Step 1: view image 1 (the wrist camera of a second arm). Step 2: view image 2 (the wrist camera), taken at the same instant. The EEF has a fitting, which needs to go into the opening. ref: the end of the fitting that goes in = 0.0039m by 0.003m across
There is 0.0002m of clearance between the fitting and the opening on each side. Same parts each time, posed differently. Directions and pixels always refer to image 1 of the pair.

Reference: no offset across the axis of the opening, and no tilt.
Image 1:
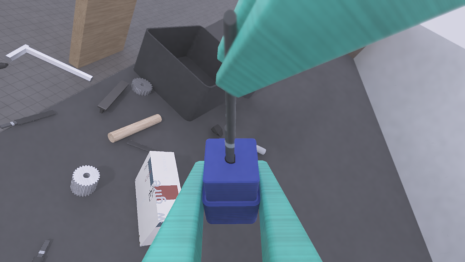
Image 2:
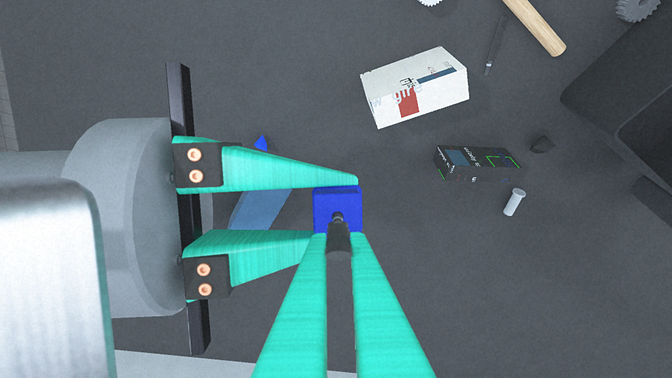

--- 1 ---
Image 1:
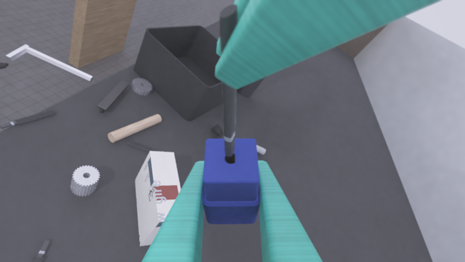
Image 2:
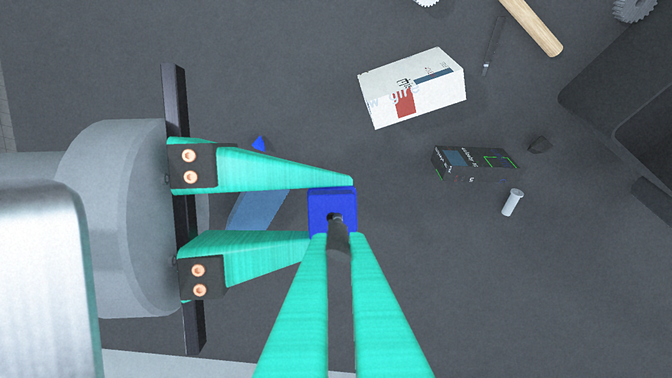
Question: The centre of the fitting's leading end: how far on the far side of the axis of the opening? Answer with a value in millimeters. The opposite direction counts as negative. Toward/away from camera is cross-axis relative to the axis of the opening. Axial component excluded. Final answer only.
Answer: +2

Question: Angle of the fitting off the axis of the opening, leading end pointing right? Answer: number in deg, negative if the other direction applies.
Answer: 0

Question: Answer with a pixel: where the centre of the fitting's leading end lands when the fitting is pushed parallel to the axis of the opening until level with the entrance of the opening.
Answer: (230, 153)

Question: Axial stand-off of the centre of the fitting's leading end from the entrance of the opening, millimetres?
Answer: 0 mm

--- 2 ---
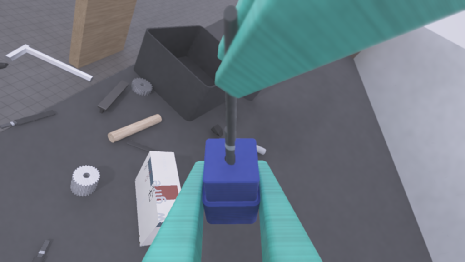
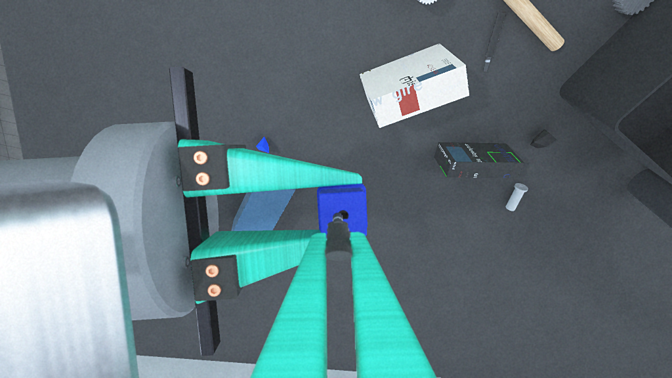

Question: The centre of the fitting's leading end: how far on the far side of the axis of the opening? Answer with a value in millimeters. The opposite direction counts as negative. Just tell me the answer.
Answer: -2

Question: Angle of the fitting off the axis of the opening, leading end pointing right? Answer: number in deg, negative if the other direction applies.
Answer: 0

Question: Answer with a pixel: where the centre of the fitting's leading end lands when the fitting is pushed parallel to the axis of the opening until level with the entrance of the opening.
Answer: (231, 163)

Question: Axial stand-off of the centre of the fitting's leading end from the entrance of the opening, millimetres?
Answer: 2 mm

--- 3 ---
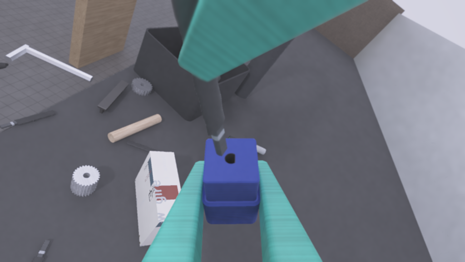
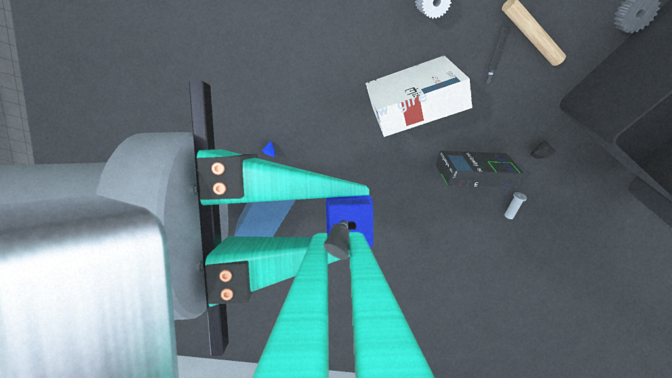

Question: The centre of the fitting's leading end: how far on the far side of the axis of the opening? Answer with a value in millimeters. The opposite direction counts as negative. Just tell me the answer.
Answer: -3

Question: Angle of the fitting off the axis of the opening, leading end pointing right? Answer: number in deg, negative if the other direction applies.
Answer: +5

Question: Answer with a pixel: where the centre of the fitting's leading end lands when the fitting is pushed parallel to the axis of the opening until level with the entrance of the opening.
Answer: (222, 166)

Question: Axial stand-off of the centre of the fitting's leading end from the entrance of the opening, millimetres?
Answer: 9 mm
